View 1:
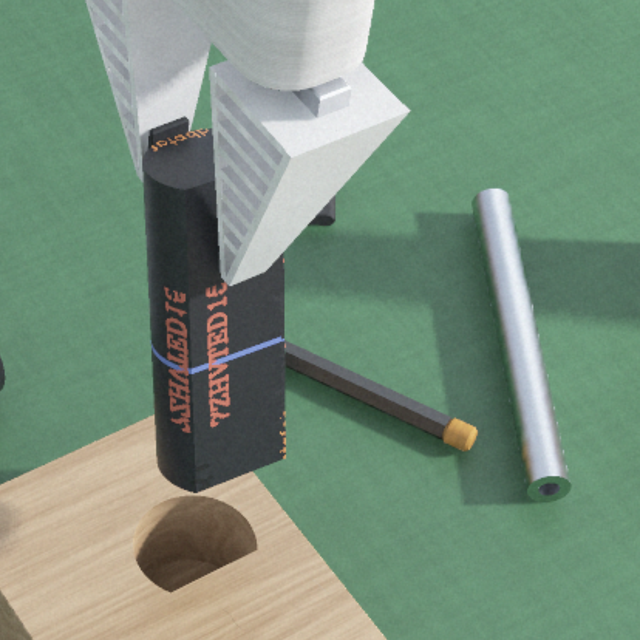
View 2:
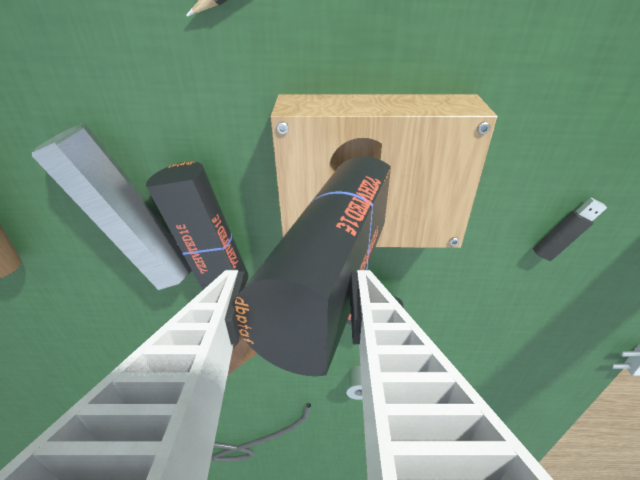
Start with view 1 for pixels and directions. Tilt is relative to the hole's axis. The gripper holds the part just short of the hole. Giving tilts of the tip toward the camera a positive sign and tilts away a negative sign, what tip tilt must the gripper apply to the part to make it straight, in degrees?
-17°
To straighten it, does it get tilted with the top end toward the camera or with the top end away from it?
Top toward
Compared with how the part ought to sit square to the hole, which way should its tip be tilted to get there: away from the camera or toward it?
Away from the camera
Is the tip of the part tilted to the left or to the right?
The tip is tilted to the right.
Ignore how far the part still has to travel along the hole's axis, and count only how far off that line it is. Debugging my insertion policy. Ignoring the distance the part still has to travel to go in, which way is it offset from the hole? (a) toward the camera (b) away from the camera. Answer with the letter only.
b
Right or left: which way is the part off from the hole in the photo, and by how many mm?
Right, 4.9 mm
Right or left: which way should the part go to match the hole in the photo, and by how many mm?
Left, 4.9 mm
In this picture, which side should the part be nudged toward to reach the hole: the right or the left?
It should be nudged toward the left.
